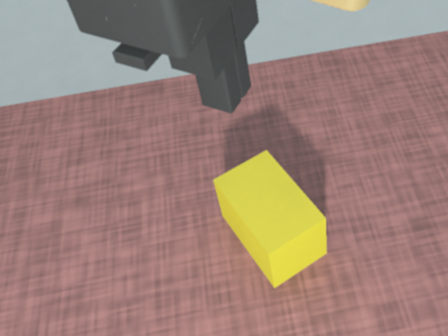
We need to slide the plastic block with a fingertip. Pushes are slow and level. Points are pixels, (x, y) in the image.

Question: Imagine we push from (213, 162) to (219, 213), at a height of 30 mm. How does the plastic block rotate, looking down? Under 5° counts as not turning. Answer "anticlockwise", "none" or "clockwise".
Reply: anticlockwise
